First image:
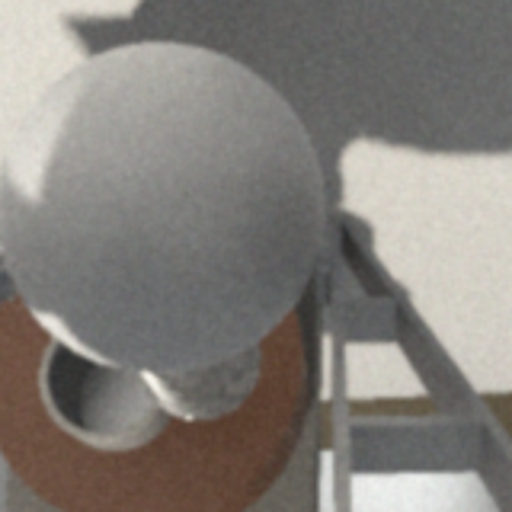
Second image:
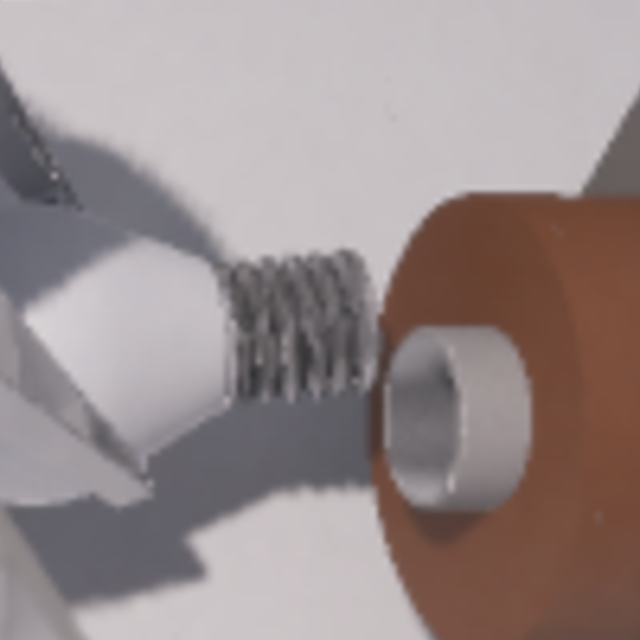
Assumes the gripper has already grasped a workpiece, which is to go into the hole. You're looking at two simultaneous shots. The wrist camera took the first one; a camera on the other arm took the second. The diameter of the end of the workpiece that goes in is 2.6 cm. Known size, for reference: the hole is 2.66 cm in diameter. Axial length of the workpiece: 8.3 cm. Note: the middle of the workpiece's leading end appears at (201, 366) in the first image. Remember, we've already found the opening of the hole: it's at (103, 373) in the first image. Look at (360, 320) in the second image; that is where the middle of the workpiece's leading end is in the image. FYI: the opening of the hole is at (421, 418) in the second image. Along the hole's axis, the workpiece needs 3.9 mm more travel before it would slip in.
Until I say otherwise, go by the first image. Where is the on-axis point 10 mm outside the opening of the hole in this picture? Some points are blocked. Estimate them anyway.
(91, 362)
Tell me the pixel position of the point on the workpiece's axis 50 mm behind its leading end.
(166, 234)
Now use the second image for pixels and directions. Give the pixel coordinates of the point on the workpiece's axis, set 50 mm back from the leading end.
(73, 349)
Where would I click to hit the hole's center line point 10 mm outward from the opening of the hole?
(364, 418)
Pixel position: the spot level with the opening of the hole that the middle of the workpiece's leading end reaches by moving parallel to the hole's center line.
(380, 320)
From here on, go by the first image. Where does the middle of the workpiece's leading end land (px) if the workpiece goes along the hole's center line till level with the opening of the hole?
(204, 370)
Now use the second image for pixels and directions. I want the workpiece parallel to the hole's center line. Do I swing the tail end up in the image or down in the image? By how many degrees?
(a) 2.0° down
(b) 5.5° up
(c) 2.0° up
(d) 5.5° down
b
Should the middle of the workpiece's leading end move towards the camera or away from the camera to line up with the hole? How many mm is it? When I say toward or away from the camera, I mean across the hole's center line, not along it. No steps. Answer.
towards, 15 mm
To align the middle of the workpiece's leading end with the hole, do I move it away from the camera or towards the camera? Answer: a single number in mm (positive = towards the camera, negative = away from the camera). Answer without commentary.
15
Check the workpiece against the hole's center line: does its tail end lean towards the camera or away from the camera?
away
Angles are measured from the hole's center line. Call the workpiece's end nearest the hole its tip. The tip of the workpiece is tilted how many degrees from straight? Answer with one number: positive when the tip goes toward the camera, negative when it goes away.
+9.7°
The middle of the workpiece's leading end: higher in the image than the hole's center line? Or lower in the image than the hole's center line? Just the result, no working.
higher
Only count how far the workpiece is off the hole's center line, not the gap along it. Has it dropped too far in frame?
No
